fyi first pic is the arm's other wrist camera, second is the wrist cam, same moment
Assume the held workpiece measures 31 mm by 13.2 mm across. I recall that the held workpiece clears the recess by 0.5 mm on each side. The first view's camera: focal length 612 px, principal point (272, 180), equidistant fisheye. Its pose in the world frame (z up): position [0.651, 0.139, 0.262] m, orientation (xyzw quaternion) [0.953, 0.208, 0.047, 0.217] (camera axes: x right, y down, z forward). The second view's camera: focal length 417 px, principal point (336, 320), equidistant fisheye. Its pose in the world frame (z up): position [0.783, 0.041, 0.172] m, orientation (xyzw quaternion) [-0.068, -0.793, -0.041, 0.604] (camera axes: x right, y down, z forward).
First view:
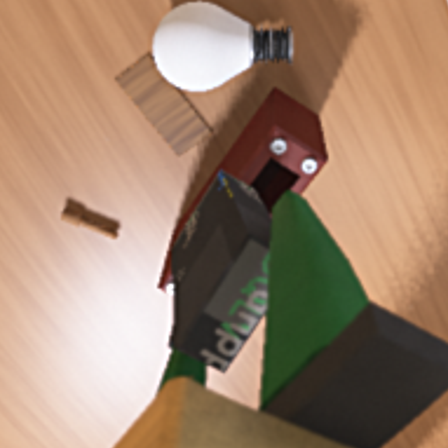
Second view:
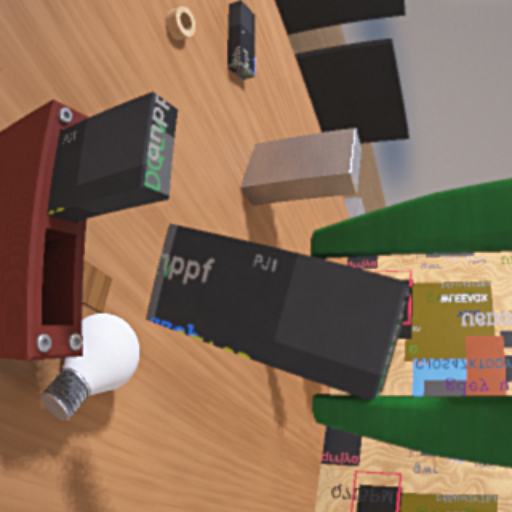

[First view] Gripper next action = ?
Swing the held workpiece's tail end 8° left and 15° away from the camera, pivoting on its tip. Move the held workpiece 17.2 mm right and 8.2 mm away from the camera. Then slide it straight in.
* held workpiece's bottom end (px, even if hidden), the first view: (212, 218)
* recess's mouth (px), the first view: (262, 197)
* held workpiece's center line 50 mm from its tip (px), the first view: (225, 268)
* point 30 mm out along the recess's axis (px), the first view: (261, 237)
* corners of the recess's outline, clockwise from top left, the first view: (270, 156), (301, 176), (255, 236), (225, 218)
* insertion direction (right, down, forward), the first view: [0.00, -0.43, 0.90]
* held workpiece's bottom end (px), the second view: (167, 273)
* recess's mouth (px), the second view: (58, 277)
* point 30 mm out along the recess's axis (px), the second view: (117, 270)
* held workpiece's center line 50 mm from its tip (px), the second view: (305, 314)
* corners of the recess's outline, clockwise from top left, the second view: (45, 227), (76, 234), (73, 325), (41, 325)
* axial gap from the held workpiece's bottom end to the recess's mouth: 34.6 mm
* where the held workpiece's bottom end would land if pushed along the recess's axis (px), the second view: (97, 280)
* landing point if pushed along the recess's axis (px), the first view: (220, 174)
